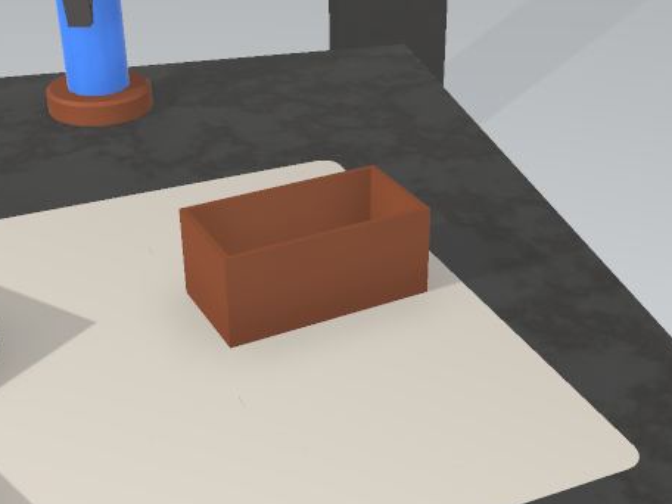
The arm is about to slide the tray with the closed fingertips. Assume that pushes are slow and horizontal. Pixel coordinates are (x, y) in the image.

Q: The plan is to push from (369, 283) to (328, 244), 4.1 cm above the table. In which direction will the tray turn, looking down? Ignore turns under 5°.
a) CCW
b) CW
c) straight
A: a
